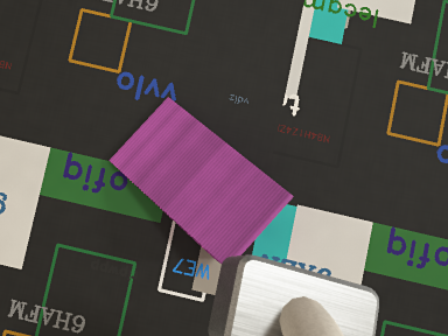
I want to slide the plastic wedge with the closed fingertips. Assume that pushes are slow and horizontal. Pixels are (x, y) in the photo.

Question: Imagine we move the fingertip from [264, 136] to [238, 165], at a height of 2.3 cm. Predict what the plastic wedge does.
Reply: It slides along with almost no turn.
